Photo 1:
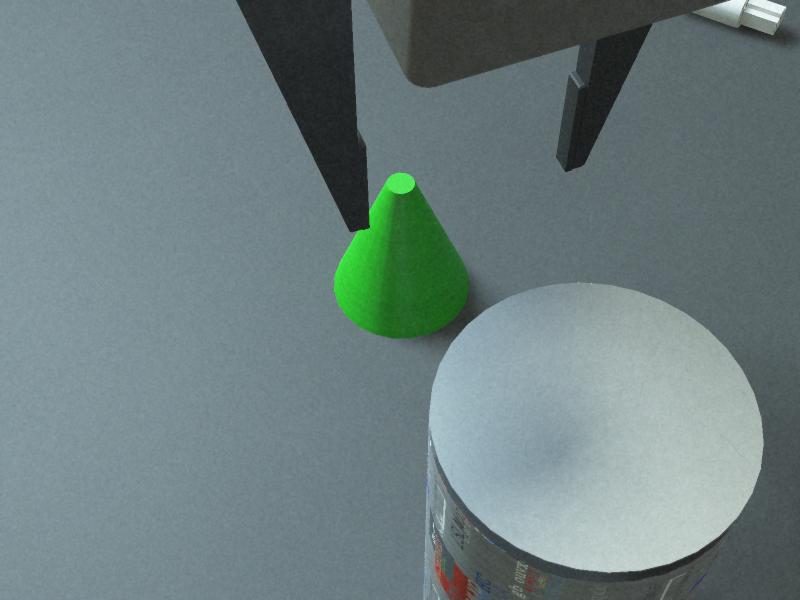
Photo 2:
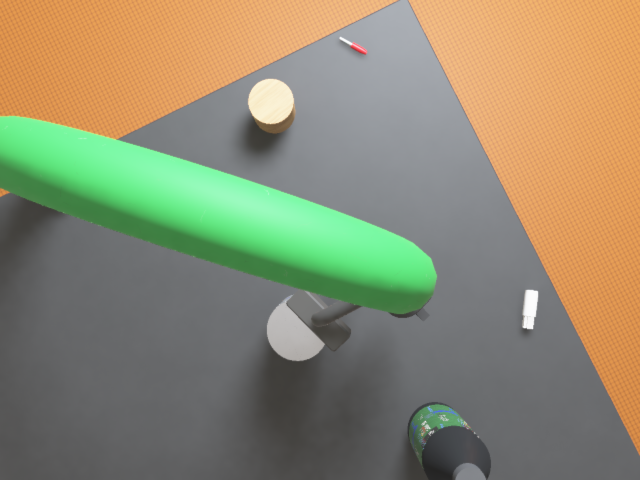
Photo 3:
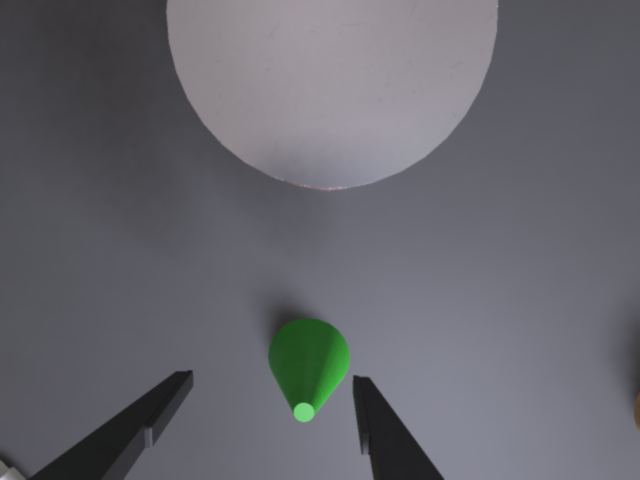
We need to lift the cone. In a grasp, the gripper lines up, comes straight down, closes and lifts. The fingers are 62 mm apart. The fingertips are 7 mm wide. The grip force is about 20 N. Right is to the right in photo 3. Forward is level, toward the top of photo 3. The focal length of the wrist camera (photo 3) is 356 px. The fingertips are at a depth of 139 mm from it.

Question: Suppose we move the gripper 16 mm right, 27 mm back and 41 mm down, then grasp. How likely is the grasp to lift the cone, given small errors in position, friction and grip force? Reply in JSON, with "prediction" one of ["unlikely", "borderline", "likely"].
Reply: {"prediction": "likely"}

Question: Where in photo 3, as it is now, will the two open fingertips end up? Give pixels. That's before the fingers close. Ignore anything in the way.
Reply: (256, 386) and (377, 389)

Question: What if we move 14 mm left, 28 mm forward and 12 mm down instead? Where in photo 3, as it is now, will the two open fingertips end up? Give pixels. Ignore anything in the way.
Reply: (166, 299) and (316, 303)

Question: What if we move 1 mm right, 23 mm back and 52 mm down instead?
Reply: (232, 367) and (346, 370)

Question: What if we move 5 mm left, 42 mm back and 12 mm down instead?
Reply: (197, 453) and (338, 457)

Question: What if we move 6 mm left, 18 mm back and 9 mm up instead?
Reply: (172, 436) and (338, 441)

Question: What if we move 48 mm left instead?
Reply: (72, 377) and (230, 382)

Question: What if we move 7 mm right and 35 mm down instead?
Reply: (233, 340) and (360, 344)

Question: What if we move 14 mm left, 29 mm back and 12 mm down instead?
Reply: (173, 426) and (316, 430)

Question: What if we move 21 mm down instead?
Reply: (210, 354) and (348, 358)
